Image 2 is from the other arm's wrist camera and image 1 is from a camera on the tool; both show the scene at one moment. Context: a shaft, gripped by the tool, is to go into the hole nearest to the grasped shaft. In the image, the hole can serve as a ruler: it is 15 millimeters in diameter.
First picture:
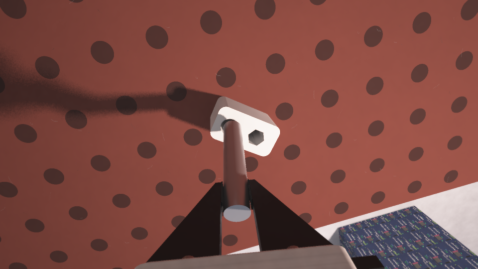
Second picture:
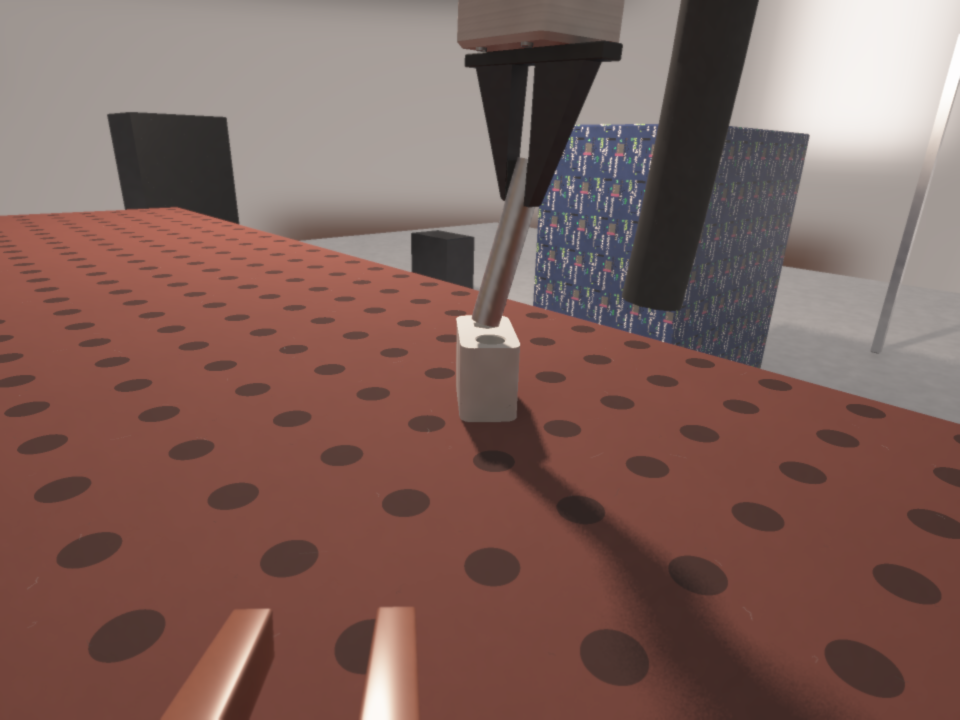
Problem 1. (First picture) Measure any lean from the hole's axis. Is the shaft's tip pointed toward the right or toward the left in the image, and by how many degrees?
Toward the right, 6°
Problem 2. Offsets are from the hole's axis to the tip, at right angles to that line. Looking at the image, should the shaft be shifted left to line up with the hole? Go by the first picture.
Yes
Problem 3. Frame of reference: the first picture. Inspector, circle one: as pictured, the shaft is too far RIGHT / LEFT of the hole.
Right
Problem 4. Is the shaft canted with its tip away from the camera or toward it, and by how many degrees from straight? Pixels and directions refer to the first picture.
Tip toward the camera, 14°
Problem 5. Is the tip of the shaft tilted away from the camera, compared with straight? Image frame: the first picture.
No
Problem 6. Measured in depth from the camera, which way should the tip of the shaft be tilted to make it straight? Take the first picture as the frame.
Away from the camera
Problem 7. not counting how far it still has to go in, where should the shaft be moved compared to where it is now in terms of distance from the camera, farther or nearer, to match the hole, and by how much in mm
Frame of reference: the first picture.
farther, 2 mm
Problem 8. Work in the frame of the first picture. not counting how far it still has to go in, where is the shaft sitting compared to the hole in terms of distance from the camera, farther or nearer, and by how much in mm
nearer, 2 mm
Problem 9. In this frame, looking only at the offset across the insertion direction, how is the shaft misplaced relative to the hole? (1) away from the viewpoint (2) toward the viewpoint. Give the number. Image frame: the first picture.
2
